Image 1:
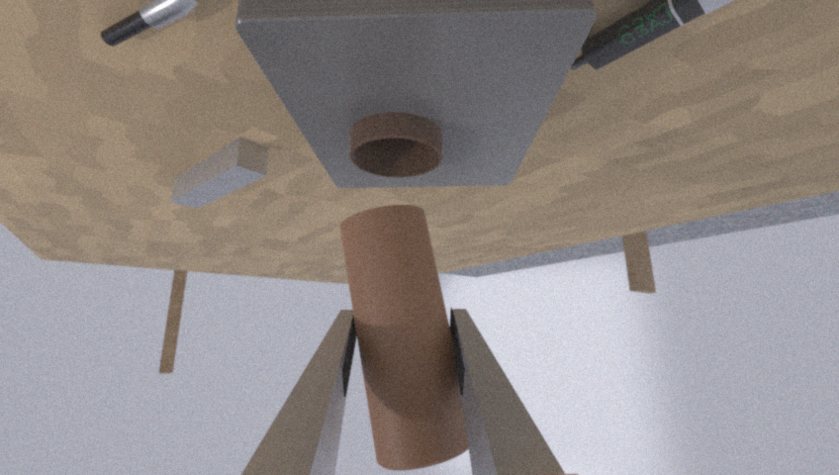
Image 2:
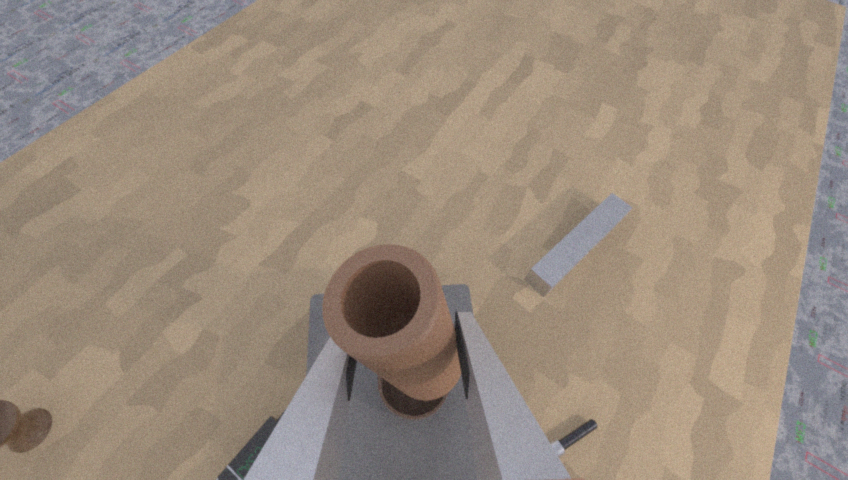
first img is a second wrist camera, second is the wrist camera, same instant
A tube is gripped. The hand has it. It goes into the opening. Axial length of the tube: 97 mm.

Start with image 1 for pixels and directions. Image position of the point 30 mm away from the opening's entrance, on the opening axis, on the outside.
(395, 221)
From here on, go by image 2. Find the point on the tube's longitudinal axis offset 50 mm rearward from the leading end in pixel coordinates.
(408, 336)
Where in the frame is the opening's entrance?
(414, 378)
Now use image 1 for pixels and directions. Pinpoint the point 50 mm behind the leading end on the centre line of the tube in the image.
(403, 331)
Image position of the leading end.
(382, 220)
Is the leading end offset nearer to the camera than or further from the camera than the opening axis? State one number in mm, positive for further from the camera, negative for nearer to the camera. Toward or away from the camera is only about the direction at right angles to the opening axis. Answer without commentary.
4
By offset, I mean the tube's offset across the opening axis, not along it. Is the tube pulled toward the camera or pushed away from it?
pushed
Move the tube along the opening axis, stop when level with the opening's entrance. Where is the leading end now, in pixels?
(383, 163)
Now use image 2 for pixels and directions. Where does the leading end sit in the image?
(426, 361)
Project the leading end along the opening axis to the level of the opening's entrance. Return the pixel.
(424, 371)
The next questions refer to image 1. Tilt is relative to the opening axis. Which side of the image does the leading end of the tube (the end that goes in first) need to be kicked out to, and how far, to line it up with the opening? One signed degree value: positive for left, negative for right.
-11°
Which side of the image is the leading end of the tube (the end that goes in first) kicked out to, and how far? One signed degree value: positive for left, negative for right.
11°
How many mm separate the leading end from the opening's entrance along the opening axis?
29 mm
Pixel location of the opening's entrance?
(396, 159)
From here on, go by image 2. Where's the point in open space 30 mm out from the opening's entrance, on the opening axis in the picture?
(415, 368)
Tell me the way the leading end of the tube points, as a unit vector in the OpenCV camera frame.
[0.15, 0.48, 0.87]
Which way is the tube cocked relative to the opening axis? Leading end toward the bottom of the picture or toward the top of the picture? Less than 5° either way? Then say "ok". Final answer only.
ok
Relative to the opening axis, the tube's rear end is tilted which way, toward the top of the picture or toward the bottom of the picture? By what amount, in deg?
down, 1°
